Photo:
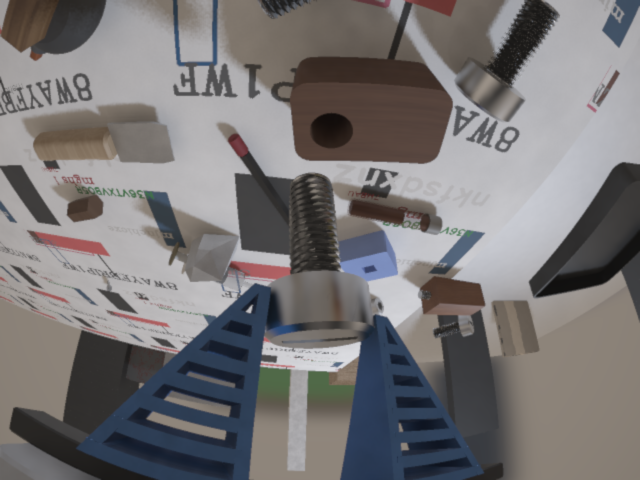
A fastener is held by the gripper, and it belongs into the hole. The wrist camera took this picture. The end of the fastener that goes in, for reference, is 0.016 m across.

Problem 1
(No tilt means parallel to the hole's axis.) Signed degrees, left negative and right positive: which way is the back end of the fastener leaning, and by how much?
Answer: +5°
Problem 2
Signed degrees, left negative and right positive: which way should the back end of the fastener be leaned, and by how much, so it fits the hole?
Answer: -5°
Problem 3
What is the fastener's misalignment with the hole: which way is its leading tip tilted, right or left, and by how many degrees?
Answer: Left, 5 degrees
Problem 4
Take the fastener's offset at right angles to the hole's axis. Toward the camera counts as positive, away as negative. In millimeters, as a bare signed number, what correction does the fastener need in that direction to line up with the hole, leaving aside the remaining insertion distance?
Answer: 12.2
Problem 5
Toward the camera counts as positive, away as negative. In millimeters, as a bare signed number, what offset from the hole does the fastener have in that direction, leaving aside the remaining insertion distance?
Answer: -12.2
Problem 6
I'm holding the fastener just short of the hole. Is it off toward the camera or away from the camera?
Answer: It's off away from the camera.
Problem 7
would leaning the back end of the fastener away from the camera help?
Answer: no
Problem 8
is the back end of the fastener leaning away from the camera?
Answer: yes
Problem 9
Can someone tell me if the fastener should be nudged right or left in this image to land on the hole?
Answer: It should be nudged right.
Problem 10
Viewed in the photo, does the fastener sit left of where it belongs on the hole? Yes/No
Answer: Yes
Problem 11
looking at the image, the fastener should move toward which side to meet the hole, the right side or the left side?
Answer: the right side
